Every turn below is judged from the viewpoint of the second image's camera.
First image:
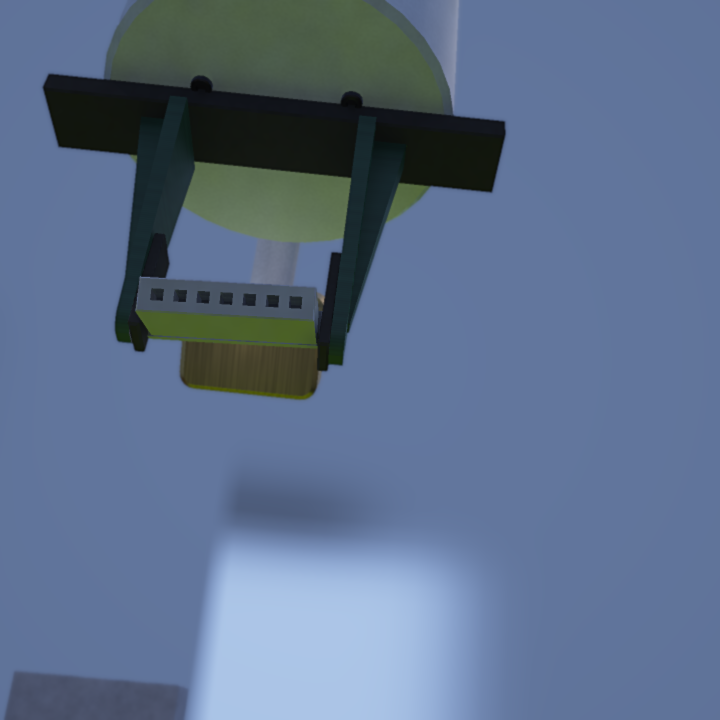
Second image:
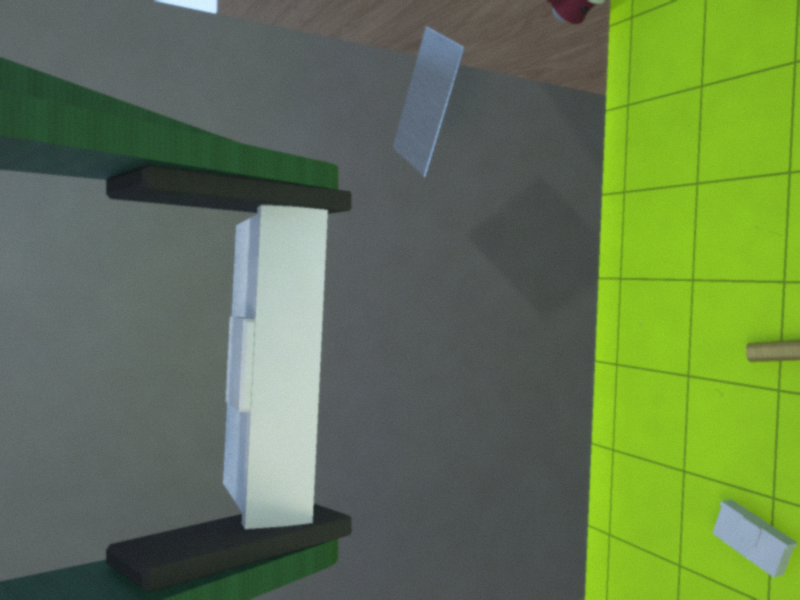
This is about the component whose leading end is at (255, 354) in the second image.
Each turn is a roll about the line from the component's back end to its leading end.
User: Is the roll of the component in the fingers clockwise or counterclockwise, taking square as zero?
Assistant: clockwise
